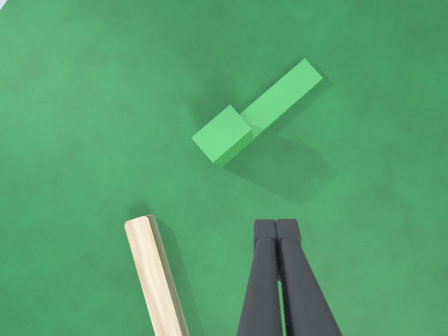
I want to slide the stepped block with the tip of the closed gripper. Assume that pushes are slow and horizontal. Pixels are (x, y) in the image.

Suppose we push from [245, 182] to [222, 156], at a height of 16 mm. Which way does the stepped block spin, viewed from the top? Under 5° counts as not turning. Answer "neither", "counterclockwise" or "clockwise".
clockwise
